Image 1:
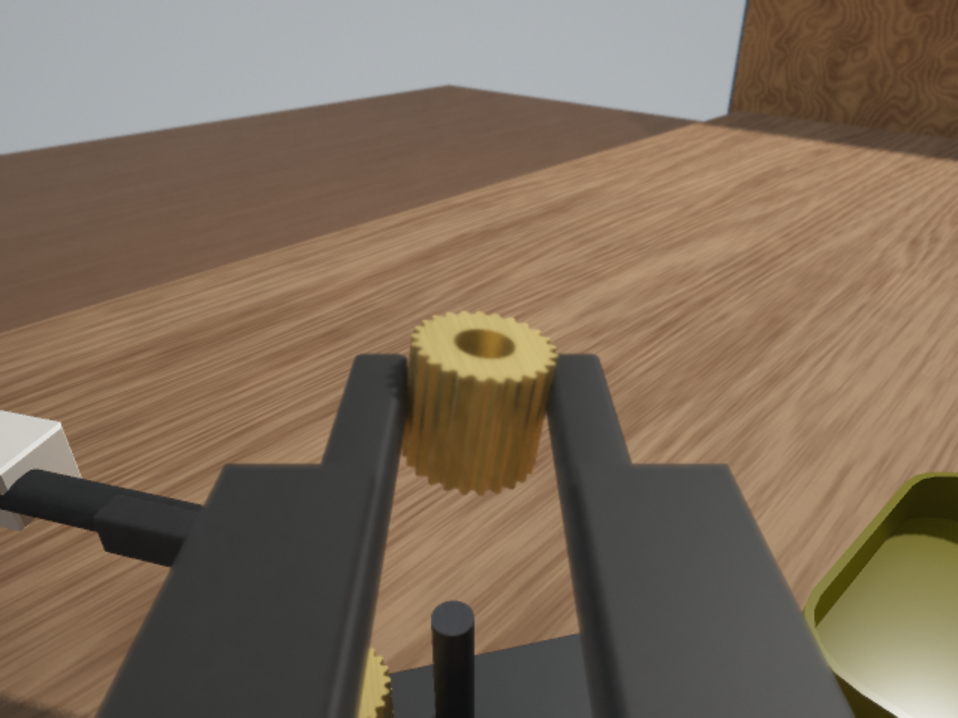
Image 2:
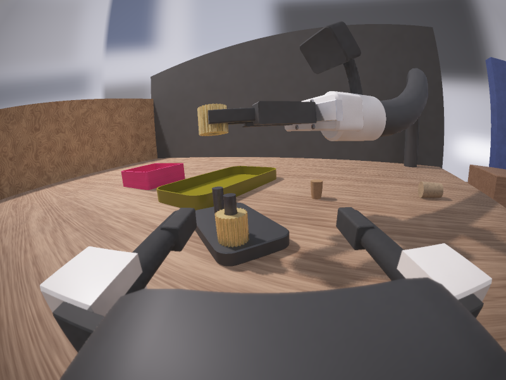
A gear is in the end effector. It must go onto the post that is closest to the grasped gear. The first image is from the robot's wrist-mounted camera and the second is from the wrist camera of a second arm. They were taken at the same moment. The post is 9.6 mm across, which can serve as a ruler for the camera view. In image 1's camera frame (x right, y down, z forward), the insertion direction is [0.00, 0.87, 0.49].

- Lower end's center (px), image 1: [468, 451]
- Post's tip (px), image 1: [452, 617]
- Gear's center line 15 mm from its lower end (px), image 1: [478, 383]
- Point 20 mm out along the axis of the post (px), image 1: [450, 551]
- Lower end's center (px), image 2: [213, 133]
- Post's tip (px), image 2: [217, 187]
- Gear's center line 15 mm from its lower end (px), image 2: [212, 116]
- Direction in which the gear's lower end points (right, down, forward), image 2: [0.08, 0.99, 0.13]
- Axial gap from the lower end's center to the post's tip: 46.4 mm
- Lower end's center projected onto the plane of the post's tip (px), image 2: [218, 186]
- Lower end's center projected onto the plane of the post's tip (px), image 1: [470, 621]
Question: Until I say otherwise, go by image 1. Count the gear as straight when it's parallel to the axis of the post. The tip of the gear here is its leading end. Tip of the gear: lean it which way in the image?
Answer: Right
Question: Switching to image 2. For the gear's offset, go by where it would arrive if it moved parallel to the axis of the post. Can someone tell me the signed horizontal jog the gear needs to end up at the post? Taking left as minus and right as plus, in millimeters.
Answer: -0.7 mm
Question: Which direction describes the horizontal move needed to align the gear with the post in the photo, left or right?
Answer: Left
